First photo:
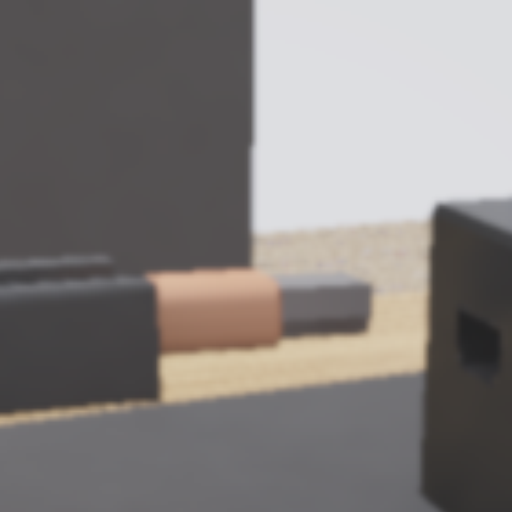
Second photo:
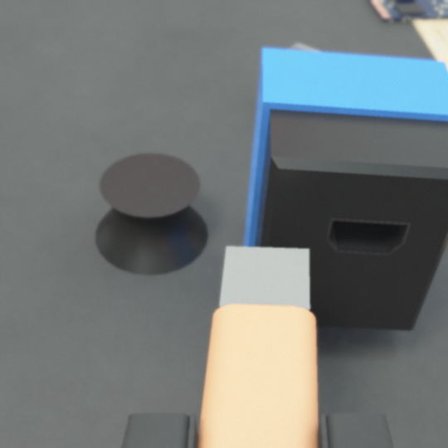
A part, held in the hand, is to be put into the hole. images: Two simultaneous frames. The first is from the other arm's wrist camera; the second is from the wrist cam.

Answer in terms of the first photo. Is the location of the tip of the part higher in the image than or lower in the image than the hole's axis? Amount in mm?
higher, 8 mm

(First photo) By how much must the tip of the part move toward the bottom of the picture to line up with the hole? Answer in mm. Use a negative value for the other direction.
8

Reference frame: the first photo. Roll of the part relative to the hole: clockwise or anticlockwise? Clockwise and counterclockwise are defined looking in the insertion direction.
anticlockwise

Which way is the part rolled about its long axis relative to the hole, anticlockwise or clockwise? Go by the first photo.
anticlockwise

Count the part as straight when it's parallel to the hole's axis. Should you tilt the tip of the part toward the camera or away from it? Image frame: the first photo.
away

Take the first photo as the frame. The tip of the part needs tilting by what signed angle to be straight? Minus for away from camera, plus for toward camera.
-3°

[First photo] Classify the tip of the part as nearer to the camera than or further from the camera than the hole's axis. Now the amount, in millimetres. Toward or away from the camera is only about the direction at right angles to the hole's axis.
further, 20 mm

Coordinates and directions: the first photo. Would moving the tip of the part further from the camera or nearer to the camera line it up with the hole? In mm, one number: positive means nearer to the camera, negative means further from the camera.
20
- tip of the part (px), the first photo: (357,303)
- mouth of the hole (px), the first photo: (478,346)
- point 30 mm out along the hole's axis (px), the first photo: (291,362)
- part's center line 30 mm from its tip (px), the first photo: (176,314)
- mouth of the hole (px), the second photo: (366,237)
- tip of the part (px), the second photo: (267,262)
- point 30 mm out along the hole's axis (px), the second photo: (386,355)
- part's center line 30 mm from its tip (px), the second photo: (260,397)
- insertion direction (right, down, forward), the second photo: [0.00, -0.69, 0.73]
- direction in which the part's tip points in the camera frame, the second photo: [0.05, -0.68, 0.73]
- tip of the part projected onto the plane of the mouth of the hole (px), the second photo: (266,221)
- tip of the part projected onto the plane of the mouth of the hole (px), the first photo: (424,298)

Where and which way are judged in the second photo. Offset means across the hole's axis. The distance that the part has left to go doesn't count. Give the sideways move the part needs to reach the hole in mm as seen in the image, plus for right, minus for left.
+20 mm

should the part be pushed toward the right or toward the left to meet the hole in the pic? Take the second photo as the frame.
toward the right

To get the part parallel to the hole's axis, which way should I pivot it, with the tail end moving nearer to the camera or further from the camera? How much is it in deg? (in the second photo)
further, 1°
